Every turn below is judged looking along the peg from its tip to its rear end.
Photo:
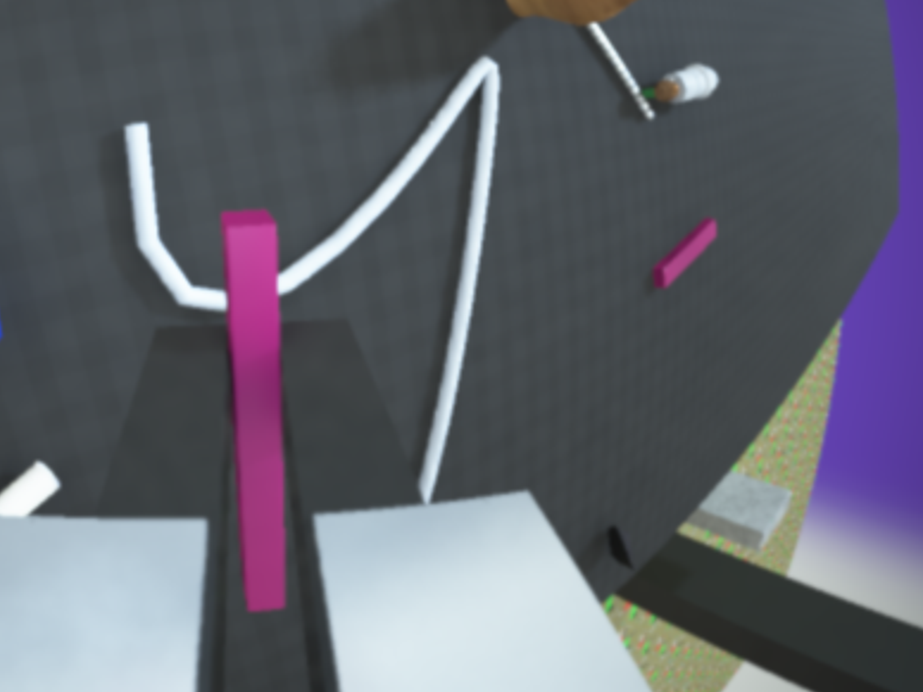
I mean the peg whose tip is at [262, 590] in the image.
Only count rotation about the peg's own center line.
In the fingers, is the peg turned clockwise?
yes
